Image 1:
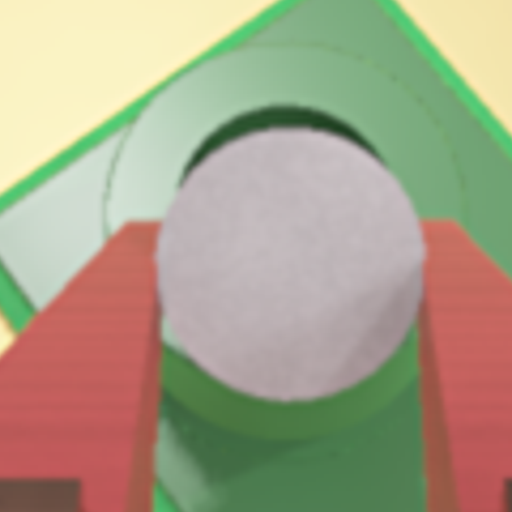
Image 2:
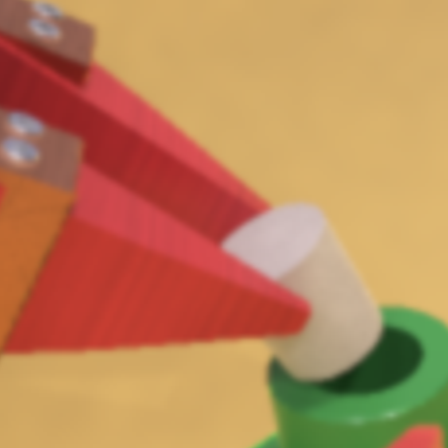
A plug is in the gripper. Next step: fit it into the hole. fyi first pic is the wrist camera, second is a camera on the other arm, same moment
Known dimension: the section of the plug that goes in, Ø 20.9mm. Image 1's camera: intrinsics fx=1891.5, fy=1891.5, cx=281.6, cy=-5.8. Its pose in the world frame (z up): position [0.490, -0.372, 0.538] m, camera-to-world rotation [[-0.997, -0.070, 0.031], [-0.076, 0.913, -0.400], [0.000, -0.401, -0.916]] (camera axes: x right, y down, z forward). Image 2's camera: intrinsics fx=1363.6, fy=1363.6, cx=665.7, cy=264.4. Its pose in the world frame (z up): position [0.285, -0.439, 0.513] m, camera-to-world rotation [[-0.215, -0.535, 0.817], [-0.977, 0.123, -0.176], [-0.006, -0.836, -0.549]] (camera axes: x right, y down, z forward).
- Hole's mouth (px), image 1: [285, 208]
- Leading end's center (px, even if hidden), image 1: [285, 240]
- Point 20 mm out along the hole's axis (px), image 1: [285, 141]
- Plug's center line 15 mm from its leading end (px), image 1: [288, 254]
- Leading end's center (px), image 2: [334, 341]
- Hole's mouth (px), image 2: [364, 359]
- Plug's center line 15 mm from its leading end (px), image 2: [292, 283]
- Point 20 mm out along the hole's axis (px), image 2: [350, 269]
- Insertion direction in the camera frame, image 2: [0.01, 0.84, 0.55]
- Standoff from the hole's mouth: 5 mm
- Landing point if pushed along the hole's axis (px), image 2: [338, 363]
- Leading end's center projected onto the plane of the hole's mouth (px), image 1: [285, 255]

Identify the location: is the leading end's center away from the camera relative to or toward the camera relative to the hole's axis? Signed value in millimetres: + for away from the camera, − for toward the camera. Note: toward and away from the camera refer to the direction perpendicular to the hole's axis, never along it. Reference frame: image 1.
-5

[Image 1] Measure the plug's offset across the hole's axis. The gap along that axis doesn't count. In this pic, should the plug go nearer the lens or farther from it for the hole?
Farther

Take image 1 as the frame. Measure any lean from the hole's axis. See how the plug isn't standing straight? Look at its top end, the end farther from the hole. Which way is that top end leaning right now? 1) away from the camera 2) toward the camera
2

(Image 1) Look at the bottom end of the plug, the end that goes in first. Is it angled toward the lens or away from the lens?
away

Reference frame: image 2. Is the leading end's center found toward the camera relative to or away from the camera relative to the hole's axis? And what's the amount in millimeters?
0 mm

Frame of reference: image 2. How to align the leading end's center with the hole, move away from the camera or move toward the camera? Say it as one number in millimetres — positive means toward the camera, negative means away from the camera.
0

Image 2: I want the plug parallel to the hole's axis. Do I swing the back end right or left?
Right

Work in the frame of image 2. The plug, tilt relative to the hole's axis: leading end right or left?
Right

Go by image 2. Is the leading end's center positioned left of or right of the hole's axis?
Left

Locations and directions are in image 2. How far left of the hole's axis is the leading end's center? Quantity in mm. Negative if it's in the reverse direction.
+5
